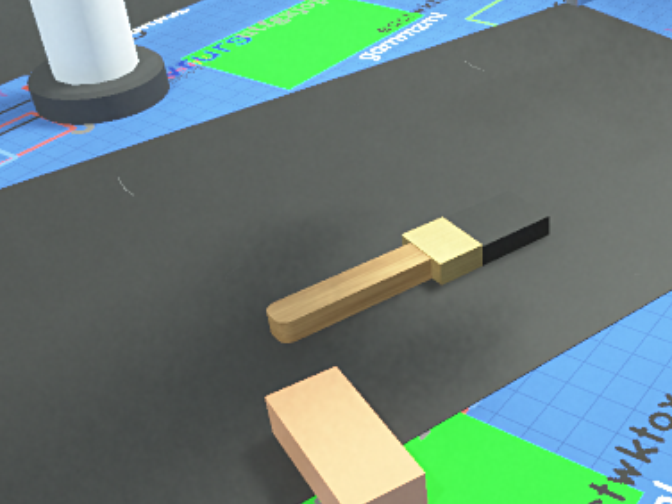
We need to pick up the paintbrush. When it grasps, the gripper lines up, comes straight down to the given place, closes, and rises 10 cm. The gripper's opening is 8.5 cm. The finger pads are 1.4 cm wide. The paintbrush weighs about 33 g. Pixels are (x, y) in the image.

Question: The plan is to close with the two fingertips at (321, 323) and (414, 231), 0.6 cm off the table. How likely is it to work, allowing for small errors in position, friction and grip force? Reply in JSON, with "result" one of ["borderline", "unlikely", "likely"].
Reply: {"result": "unlikely"}
